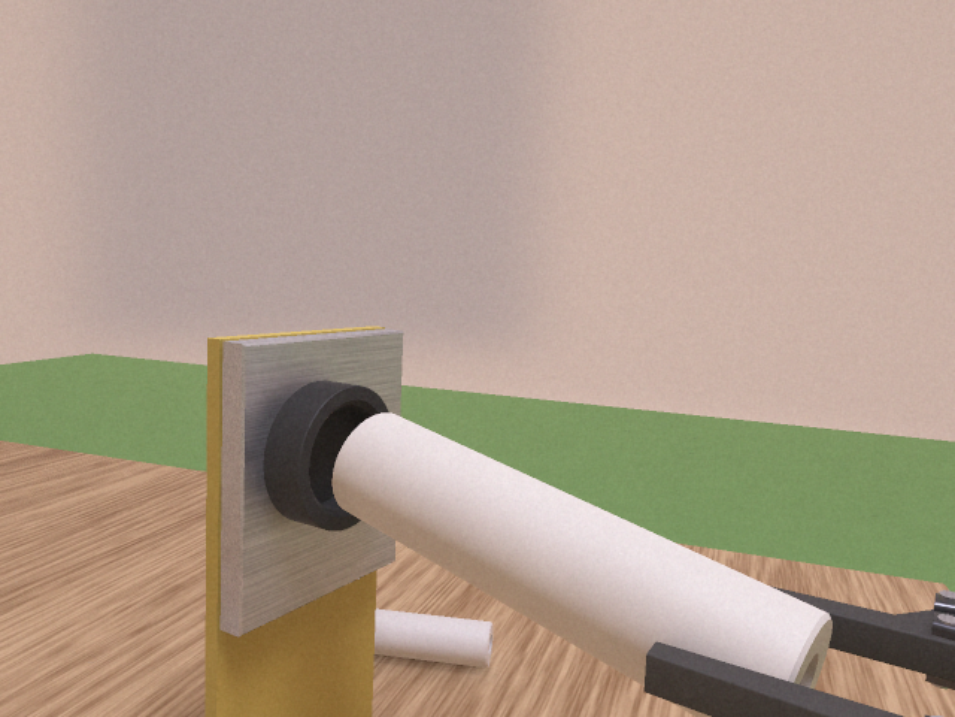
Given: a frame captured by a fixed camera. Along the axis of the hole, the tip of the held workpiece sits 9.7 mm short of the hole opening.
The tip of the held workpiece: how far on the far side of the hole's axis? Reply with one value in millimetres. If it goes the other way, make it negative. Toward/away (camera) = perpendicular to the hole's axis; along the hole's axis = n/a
0.0
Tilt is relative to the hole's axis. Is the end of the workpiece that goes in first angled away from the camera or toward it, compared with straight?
away
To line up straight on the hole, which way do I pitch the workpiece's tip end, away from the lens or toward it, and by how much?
Toward the lens, 3°
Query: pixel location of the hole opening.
(350, 458)
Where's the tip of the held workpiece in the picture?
(373, 463)
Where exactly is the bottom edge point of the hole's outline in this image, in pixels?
(337, 511)
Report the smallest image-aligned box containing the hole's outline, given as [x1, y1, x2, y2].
[313, 405, 383, 510]
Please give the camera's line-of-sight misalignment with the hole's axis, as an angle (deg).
52°
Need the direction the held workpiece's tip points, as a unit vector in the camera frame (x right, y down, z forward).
[-0.76, -0.28, 0.58]
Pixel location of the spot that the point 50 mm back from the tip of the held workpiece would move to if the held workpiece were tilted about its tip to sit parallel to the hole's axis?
(508, 492)
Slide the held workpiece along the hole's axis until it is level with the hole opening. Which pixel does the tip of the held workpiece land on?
(350, 458)
